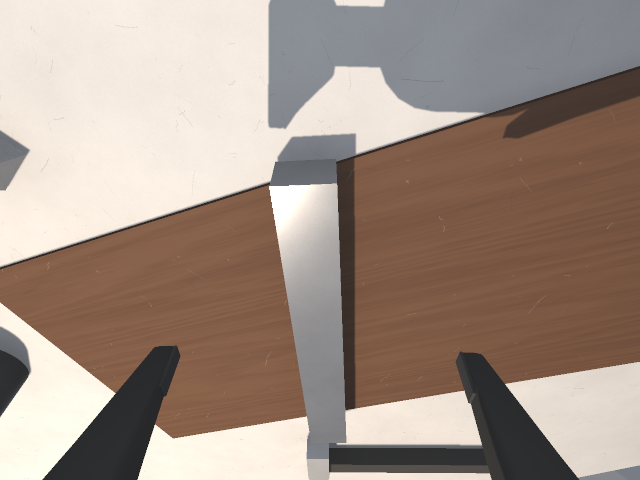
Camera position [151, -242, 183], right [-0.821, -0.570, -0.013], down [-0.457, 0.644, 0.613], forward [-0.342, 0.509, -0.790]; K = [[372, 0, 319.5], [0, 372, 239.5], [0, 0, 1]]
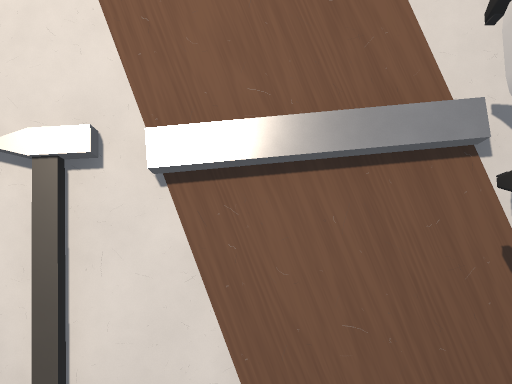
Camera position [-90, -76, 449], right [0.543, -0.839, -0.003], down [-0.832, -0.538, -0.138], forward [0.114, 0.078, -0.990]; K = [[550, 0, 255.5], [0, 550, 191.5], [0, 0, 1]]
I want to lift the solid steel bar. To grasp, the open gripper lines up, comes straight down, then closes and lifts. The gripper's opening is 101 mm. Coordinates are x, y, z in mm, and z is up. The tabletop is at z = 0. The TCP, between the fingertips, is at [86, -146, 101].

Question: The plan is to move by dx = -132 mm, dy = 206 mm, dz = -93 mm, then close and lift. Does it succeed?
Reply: No
